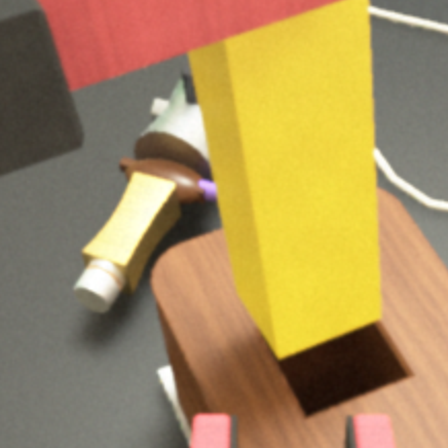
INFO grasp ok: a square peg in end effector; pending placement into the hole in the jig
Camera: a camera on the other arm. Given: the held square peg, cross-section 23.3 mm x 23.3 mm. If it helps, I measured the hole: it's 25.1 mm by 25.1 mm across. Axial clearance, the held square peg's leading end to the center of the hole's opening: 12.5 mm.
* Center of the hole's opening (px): (333, 351)
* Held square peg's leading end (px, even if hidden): (307, 309)
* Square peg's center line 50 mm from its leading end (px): (279, 88)
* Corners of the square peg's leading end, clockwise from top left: (243, 298), (331, 264), (374, 320), (282, 357)
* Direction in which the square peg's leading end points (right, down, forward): [0.14, 0.63, 0.77]
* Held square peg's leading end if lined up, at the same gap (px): (335, 317)
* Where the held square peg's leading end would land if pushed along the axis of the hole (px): (307, 343)

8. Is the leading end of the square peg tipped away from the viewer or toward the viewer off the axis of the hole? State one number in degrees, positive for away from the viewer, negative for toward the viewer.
-10.0

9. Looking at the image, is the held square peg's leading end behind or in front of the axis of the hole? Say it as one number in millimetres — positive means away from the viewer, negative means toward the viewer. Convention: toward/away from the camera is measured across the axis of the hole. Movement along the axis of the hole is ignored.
2.0

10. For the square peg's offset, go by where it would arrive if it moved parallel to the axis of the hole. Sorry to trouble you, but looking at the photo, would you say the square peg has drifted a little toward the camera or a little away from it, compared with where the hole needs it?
away

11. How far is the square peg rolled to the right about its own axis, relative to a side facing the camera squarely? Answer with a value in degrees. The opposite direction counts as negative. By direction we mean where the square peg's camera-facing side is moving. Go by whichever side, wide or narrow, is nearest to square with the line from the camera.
19.7

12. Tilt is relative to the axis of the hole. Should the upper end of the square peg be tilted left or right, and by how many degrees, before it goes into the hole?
Right, 6.1 degrees
